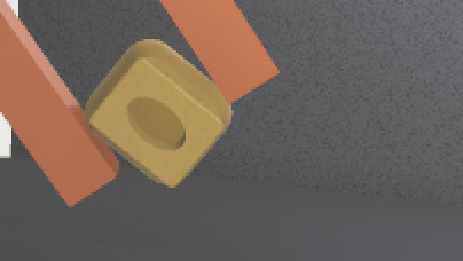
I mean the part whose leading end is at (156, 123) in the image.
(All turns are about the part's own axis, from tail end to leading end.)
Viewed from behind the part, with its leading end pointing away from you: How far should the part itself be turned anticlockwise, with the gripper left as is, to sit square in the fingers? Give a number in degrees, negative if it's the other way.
17

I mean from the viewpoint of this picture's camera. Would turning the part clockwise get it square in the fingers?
yes

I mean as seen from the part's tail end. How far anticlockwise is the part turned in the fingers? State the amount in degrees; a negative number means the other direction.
-17
